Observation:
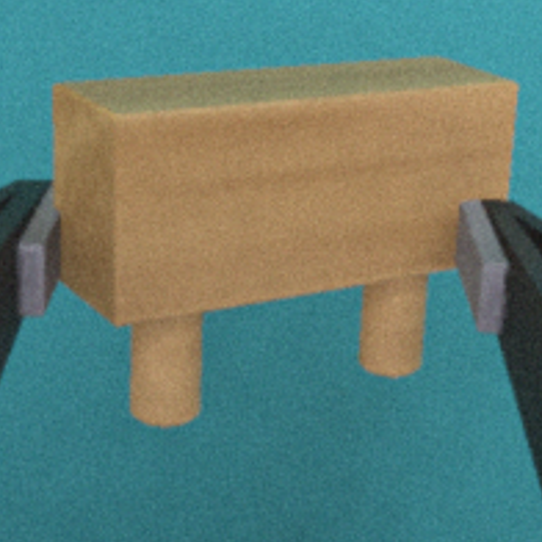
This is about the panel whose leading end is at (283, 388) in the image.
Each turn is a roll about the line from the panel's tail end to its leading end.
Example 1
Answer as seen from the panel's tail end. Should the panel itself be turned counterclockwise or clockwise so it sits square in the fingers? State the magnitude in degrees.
clockwise, 31°

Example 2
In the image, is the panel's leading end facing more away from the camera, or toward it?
away
